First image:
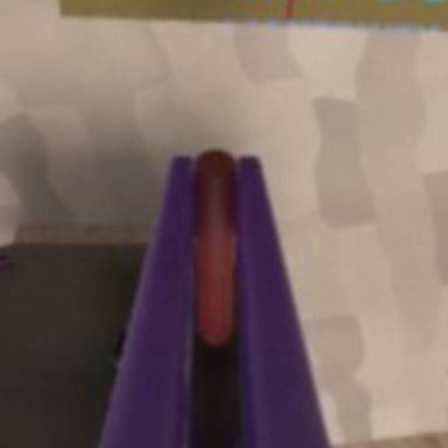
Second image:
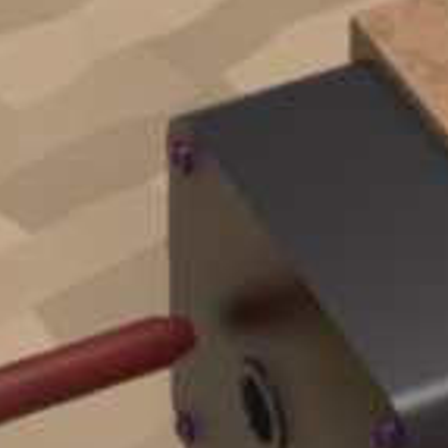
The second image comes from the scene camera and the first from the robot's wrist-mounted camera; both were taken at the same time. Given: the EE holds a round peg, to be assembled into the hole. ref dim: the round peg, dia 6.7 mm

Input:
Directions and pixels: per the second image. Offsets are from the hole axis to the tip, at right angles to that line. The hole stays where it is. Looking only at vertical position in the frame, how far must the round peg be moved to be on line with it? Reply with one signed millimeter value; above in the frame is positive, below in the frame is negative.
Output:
-11 mm

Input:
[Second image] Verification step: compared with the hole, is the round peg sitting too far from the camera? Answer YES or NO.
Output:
YES

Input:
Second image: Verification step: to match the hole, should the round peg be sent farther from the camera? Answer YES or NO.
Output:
NO
